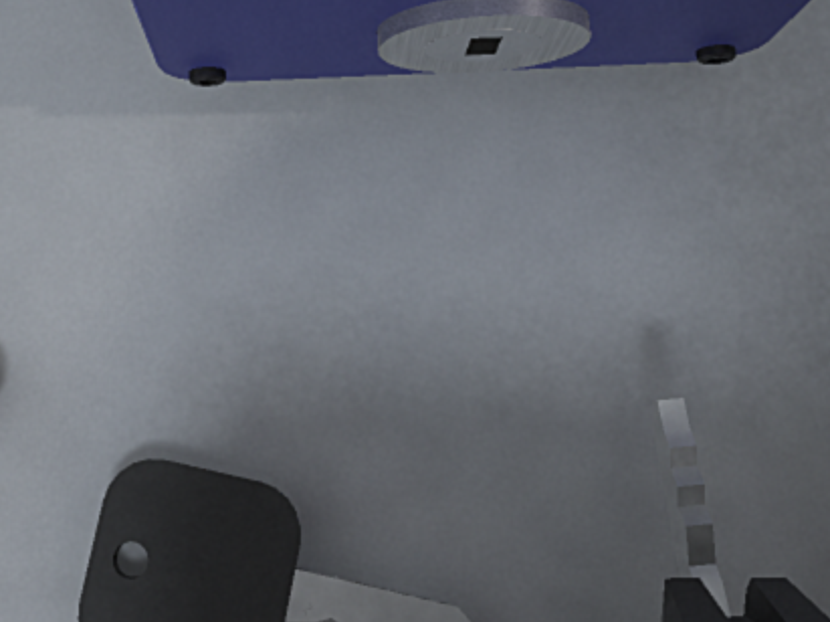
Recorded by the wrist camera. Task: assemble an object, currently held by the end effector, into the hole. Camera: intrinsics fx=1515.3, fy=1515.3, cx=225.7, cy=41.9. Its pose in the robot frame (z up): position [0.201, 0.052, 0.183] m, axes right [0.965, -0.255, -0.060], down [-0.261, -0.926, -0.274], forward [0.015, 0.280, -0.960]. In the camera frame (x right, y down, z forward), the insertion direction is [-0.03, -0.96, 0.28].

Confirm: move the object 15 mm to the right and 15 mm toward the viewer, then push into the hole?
No. That move goes the wrong way. Tilt the object's back end 5° to the left and 3° away from the viewer, pivoting on its tip. Roll it 3° anticlockwise, as seen from its back end. Move the object 15 mm to the left and 15 mm toward the viewer. Then push it straight in.
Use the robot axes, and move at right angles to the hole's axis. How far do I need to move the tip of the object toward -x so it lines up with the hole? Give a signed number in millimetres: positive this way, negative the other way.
+17
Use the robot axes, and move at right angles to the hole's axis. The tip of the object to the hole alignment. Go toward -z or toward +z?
+z
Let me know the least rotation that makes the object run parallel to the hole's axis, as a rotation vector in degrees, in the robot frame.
[3, -1, -4]
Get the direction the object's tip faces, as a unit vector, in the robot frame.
[0.16, 0.99, -0.06]
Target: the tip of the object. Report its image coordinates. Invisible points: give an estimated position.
[668, 400]
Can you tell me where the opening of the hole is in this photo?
[483, 46]
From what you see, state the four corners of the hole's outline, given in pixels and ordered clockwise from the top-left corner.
[470, 37], [502, 36], [495, 53], [464, 55]
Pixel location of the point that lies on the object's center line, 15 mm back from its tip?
[696, 550]
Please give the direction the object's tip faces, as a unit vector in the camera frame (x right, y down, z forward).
[-0.10, -0.94, 0.33]
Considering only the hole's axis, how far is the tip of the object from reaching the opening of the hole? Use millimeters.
36 mm
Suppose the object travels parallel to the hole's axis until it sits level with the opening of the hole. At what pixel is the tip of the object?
[632, 68]
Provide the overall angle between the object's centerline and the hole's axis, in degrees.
5°
